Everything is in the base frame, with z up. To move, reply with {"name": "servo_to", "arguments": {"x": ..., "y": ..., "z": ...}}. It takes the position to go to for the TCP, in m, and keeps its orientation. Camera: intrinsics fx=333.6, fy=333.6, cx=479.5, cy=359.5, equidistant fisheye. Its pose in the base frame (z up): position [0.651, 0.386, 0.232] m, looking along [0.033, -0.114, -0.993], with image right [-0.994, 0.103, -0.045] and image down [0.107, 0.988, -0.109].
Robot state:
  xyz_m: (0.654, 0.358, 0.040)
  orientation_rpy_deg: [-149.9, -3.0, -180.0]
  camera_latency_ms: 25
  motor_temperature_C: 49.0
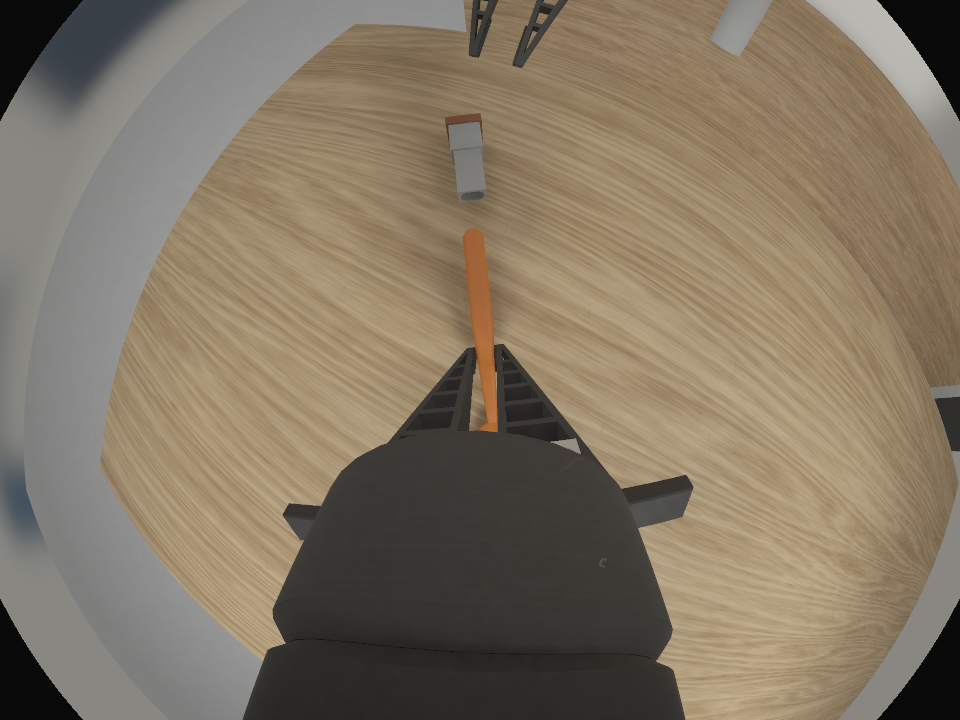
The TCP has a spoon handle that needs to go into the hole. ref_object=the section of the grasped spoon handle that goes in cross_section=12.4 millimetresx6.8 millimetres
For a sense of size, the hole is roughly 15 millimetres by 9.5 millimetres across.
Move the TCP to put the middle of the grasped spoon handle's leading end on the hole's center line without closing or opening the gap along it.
{"name": "servo_to", "arguments": {"x": 0.651, "y": 0.358, "z": 0.039}}
